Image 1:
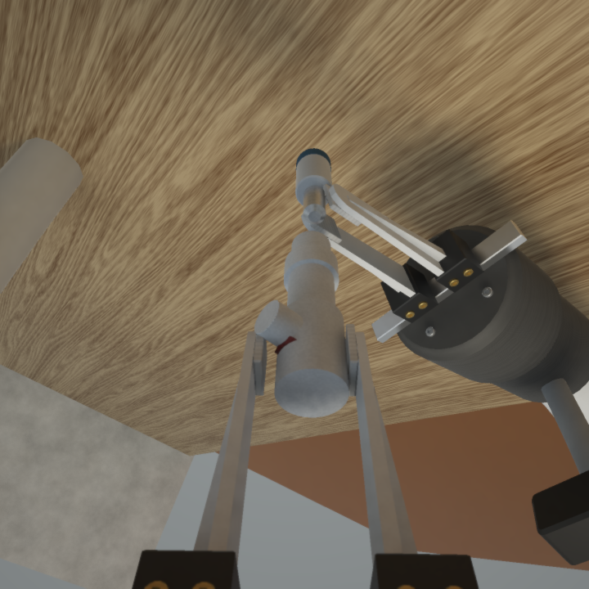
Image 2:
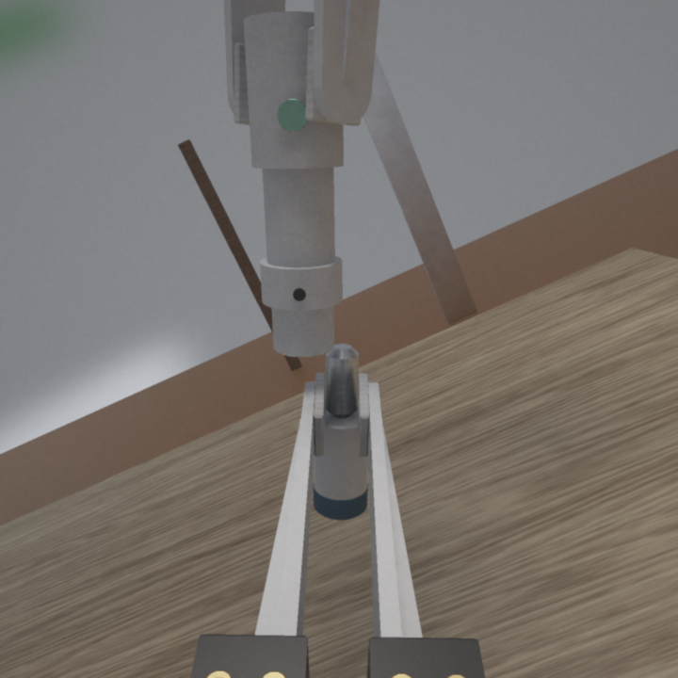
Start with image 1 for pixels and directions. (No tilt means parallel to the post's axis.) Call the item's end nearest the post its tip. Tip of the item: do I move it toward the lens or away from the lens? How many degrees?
Away from the lens, 2°
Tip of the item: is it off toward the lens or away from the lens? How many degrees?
Toward the lens, 2°
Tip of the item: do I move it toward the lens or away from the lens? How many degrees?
Away from the lens, 2°
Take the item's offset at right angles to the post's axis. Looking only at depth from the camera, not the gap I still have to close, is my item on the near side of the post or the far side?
It's on the far side.
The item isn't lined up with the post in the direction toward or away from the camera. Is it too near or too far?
Too far
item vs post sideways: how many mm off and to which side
1.5 mm, left
